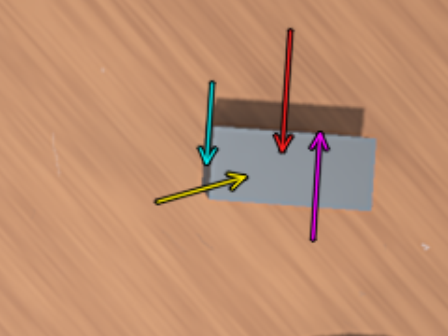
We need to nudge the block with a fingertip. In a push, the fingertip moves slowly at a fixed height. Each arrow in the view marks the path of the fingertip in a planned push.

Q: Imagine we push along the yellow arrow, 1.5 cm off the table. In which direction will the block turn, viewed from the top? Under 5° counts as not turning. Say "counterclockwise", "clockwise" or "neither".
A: neither
